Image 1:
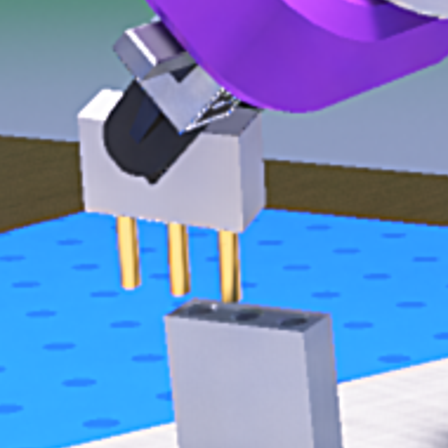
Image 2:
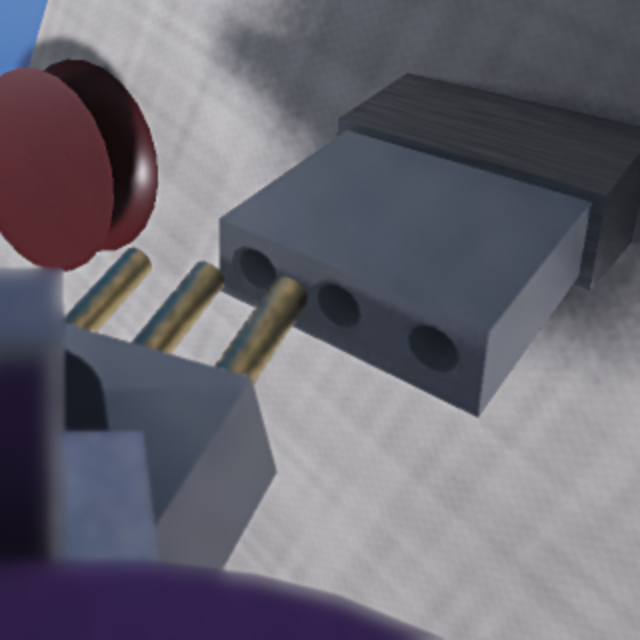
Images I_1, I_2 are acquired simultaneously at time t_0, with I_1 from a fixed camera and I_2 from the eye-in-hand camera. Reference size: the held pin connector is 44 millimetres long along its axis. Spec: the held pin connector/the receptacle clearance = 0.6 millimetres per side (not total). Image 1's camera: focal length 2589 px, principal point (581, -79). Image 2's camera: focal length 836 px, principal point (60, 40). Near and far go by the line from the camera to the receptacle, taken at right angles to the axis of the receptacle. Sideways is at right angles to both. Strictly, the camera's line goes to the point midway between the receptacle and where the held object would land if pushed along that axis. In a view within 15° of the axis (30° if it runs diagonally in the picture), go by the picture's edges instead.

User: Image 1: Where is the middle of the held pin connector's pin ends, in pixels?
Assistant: (180, 290)

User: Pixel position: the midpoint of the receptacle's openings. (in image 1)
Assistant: (247, 314)

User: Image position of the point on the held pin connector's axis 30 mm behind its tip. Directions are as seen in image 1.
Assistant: (173, 170)

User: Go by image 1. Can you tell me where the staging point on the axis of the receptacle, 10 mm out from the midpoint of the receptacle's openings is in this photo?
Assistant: (242, 271)

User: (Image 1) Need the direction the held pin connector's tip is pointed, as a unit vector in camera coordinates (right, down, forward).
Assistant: [0.00, 0.93, 0.38]

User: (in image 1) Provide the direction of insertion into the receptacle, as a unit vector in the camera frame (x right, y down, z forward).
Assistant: [0.07, 0.98, 0.21]

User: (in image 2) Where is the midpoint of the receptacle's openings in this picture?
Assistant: (335, 308)

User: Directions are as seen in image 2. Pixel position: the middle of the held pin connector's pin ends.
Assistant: (209, 275)

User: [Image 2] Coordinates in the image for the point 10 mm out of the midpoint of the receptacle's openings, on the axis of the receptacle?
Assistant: (292, 348)

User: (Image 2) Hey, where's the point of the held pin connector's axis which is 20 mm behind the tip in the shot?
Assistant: (129, 375)

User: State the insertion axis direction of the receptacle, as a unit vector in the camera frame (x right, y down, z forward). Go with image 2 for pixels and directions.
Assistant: [0.72, -0.28, 0.64]

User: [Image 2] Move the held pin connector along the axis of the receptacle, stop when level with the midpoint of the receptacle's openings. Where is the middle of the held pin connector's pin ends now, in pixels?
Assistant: (226, 262)

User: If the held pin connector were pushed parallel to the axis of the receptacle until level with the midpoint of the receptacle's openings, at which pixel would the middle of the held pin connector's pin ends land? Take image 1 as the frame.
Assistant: (182, 308)

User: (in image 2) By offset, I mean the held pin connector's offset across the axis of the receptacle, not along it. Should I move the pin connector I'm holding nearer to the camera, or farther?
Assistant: I should move it nearer.

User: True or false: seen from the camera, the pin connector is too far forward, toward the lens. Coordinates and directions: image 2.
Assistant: False

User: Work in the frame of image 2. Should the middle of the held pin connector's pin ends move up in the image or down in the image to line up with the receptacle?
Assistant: down

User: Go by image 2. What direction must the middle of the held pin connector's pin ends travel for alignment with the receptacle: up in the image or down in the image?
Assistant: down

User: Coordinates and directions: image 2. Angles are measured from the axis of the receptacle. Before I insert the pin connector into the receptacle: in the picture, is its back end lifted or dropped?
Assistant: Dropped

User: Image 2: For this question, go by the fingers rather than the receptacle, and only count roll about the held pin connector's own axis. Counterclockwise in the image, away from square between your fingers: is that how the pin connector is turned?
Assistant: Yes

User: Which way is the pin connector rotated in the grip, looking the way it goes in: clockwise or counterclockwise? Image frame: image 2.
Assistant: counterclockwise

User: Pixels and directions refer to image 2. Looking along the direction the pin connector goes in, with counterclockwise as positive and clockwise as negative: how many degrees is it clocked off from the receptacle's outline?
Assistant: 10.1°
